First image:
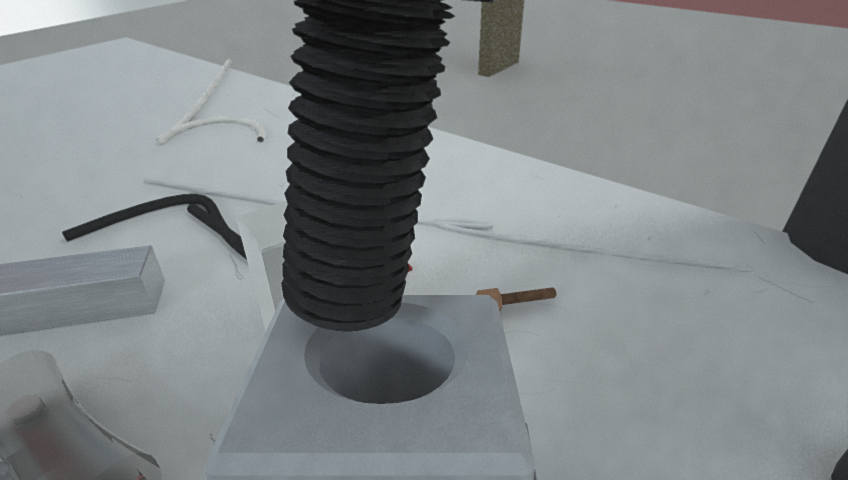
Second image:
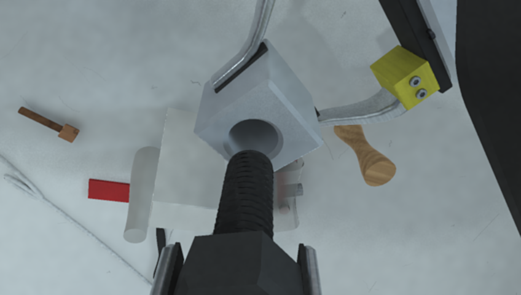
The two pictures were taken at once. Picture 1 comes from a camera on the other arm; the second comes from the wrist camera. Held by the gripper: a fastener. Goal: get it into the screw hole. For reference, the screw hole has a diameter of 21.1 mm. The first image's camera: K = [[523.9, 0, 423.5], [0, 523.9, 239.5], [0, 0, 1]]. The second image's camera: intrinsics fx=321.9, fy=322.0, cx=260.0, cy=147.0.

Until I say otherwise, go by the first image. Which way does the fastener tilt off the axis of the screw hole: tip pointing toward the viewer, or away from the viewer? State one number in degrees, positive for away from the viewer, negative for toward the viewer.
+5
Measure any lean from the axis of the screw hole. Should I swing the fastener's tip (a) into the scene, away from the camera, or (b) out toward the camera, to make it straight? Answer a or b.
b
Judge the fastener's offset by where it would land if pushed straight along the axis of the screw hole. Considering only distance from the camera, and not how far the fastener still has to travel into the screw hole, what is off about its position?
It is too far from the camera
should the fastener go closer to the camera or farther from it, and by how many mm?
closer to the camera, 8.4 mm
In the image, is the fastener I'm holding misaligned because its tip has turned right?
No
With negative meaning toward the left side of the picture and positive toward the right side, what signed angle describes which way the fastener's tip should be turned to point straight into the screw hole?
+9°
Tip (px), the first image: [343, 295]
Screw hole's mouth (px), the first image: [387, 345]
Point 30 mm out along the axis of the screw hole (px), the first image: [379, 158]
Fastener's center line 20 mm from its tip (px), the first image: [355, 184]
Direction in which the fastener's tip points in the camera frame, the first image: [-0.16, 0.86, 0.49]
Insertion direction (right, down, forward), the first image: [0.00, 0.90, 0.43]
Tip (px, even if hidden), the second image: [250, 168]
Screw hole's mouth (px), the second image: [253, 142]
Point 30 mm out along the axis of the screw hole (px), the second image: [252, 198]
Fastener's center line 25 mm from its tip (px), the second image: [246, 208]
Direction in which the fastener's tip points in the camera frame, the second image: [0.03, -0.51, 0.86]
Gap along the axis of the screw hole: 4.6 mm
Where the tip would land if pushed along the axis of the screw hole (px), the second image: [250, 161]
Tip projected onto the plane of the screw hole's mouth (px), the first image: [345, 318]
